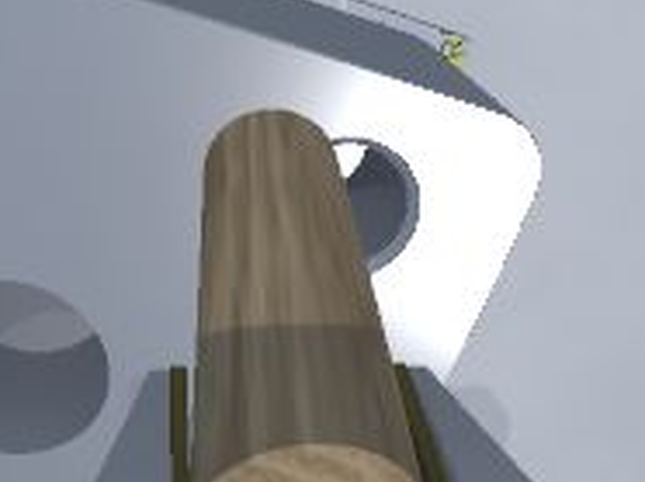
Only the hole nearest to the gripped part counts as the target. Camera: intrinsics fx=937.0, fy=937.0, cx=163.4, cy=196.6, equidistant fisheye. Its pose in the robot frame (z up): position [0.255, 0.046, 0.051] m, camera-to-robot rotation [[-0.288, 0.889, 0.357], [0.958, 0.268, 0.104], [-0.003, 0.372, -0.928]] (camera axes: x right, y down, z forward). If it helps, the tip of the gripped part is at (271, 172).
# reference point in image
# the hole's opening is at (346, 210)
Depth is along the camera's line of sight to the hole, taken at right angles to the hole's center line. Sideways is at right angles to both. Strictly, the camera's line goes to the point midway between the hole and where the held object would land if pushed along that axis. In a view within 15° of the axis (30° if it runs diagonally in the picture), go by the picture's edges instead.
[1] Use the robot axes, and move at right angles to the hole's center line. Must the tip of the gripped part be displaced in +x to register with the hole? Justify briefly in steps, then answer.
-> Move right ≈ 9.6 mm, along [-0.64, 0.77, 0.00]
Move away from the camera ≈ 12.0 mm, along [0.77, 0.64, 0.00]
x: 9.6 × -0.64 + 12.0 × 0.77 = 3.1 mm
Answer: yes

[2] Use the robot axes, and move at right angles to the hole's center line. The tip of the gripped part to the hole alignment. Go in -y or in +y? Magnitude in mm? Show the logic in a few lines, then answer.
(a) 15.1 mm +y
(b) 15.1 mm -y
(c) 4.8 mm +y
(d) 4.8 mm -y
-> Move right ≈ 9.6 mm, along [-0.64, 0.77, 0.00]
Move away from the camera ≈ 12.0 mm, along [0.77, 0.64, 0.00]
y: 9.6 × 0.77 + 12.0 × 0.64 = 15.1 mm
Answer: a

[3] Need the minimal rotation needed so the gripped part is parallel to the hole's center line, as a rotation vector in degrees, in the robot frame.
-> [-2, -5, 0]

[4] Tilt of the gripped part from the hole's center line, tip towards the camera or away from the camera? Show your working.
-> Tip at (271, 172)
50 mm back along its center line: (290, 347)
If it were straight, that would be at (314, 321)
The difference has a component of 16.4 px away from the camera
At about 7.26 px/mm, that's 16.4 / 7.26 = 2.3 mm
Its back end leans asin(2.3 / 50) = 3° that way, so its tip points towards the camera
Answer: towards

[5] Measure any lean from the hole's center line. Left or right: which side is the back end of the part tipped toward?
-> Left

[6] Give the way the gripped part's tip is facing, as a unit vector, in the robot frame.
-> [-0.08, 0.03, -1.00]

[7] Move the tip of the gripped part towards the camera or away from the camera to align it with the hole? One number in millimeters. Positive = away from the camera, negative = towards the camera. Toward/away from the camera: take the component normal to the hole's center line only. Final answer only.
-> +12.0

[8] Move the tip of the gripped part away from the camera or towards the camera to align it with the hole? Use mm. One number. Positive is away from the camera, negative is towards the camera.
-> +12.0

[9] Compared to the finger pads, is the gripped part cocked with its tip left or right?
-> right

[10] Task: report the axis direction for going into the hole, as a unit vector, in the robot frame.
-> [0.00, 0.00, -1.00]
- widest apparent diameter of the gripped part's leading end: 135 px
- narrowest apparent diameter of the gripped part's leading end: 122 px
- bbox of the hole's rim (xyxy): [281, 148, 410, 269]
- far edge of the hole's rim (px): (366, 265)
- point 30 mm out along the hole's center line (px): (383, 292)
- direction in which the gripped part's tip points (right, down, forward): [0.05, -0.44, 0.90]
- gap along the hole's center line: 1.1 mm
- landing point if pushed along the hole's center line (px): (270, 170)
